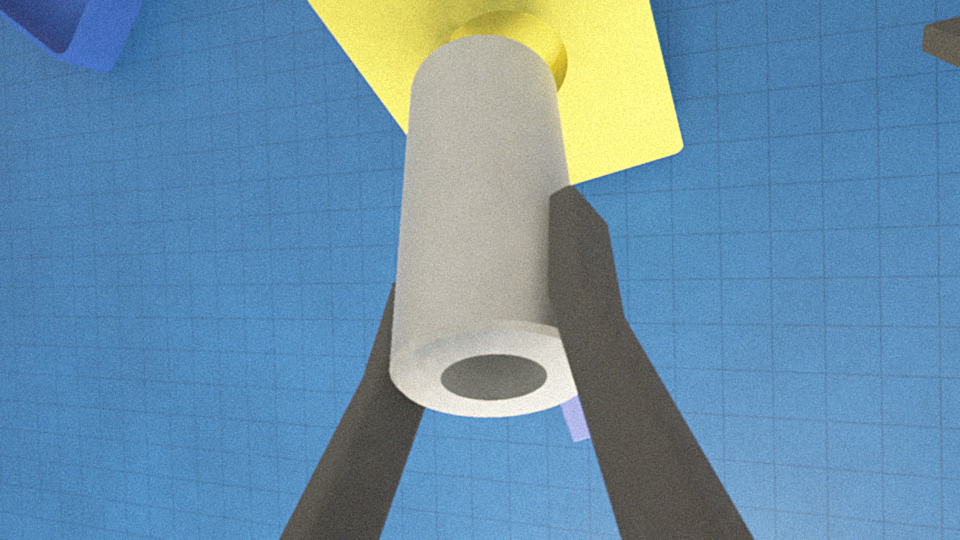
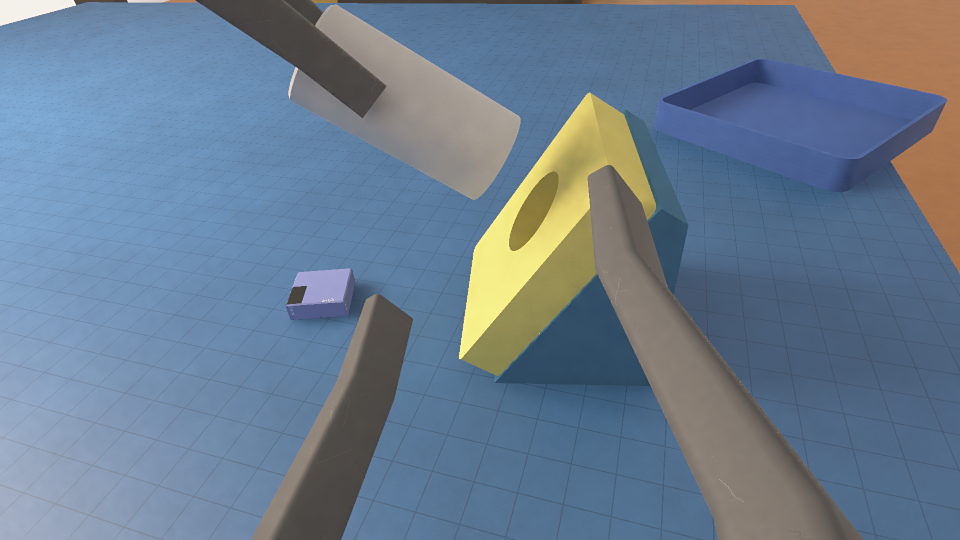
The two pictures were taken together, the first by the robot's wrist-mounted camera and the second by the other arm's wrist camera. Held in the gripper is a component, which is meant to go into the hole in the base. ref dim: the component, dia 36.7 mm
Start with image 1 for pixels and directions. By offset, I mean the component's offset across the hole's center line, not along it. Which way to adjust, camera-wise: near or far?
Far.
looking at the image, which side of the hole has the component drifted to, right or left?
left
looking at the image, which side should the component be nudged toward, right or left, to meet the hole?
right
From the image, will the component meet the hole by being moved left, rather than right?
No
